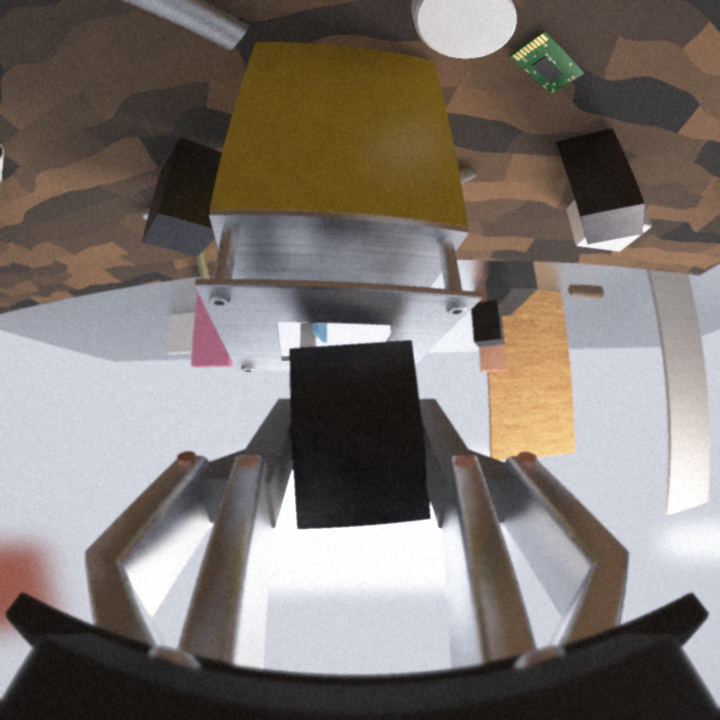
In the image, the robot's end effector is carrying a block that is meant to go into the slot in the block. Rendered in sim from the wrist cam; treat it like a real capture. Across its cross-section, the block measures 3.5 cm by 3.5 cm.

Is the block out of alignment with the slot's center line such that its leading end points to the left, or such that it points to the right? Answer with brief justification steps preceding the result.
Leading end at (351, 363)
50 mm back along its center line: (363, 519)
If it were straight, that would be at (356, 519)
The difference has a component of 6.4 px to the right
At about 3.3 px/mm, that's 6.4 / 3.3 = 1.9 mm
Its rear end leans asin(1.9 / 50) = 2° that way, so its leading end points to the left
=> Left
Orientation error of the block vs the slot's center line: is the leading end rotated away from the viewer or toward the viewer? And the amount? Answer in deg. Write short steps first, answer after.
If it were straight, the block would be seen about 72° from end-on
It's seen about 72° from end-on
Its rear end leans 72 - 72 = 0°
=> 0 deg
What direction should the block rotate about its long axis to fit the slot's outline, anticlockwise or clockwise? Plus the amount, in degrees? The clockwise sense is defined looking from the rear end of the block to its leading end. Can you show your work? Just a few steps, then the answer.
Across its leading end, its midline runs from (298, 366) to (404, 359)
Matched to the slot, that would run from (297, 363) to (402, 362)
So it's rolled about 9° anticlockwise
=> Clockwise, 9 deg
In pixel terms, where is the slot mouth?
(333, 345)
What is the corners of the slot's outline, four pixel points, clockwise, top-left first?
(276, 322), (399, 325), (374, 362), (281, 361)
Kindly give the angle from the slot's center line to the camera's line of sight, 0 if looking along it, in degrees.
70 deg
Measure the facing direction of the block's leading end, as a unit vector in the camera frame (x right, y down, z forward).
[-0.08, -0.94, 0.32]
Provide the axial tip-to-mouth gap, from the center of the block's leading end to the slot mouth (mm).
6.6 mm
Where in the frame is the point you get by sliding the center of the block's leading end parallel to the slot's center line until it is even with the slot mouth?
(350, 344)
